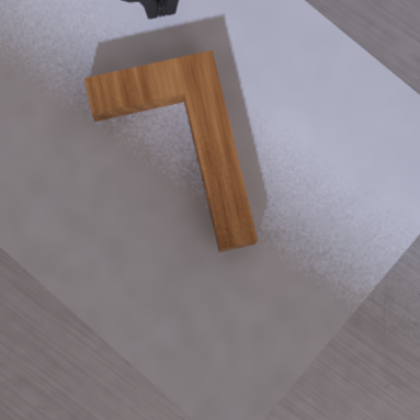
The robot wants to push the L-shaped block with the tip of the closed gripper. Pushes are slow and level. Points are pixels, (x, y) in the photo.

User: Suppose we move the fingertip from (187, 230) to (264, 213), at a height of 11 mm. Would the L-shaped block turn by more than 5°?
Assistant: Yes.
